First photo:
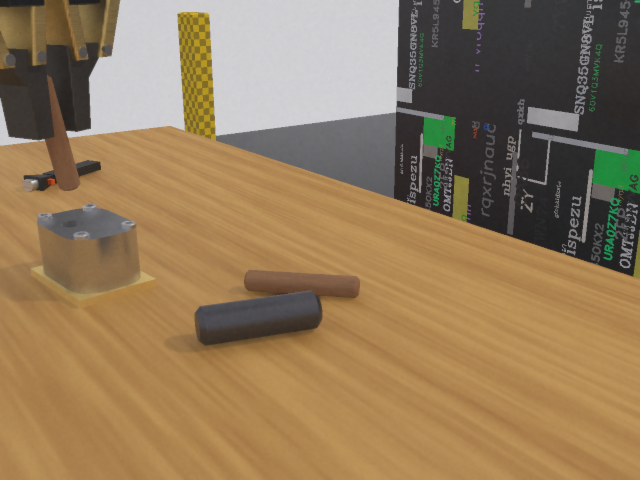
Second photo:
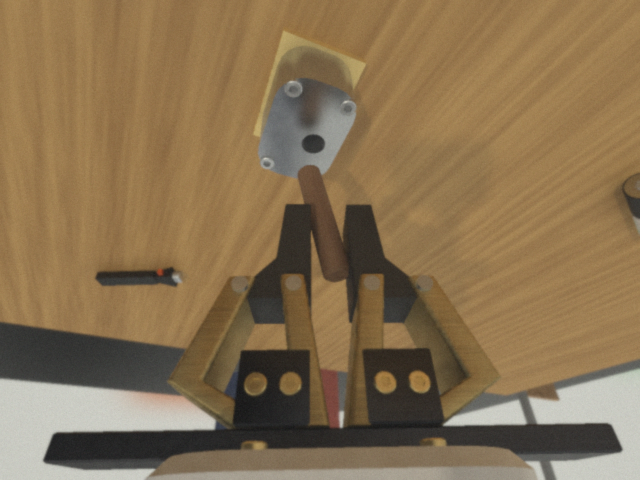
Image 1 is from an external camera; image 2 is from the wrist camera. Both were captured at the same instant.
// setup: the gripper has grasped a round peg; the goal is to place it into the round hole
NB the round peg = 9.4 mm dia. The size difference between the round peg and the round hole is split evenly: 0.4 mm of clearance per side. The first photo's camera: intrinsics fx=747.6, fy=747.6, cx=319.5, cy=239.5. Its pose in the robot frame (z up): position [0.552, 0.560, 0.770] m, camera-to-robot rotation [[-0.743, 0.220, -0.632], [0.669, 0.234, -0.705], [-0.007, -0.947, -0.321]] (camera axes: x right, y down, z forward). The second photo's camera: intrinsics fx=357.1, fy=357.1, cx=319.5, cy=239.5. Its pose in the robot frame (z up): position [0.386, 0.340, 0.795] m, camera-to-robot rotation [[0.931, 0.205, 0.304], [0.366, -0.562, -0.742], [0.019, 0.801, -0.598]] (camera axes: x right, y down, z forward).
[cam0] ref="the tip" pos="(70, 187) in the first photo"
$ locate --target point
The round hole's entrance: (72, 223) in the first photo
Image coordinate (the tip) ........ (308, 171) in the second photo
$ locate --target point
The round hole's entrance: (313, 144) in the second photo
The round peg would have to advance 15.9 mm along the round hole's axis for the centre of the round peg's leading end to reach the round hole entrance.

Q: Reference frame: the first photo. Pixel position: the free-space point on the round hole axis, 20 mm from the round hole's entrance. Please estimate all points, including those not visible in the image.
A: (67, 180)
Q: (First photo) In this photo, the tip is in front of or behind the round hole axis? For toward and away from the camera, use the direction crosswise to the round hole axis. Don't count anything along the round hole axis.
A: behind
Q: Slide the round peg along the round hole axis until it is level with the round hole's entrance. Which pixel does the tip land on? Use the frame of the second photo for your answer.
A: (308, 146)
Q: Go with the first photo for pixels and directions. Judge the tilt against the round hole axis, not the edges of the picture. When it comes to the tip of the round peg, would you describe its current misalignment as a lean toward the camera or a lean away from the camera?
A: Away
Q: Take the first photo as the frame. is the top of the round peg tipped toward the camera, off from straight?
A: yes
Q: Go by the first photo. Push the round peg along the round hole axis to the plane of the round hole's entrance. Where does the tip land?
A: (74, 222)
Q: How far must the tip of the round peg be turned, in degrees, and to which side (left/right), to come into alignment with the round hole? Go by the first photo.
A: 8 degrees, left
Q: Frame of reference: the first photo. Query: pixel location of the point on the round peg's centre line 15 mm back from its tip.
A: (61, 156)
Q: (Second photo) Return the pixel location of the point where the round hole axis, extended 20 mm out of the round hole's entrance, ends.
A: (313, 176)
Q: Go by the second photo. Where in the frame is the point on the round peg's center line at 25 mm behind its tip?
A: (321, 218)
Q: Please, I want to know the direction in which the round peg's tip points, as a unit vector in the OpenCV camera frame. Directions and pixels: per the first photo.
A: [0.10, 0.87, 0.48]
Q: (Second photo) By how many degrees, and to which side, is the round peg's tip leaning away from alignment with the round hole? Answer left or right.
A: 11 degrees, left
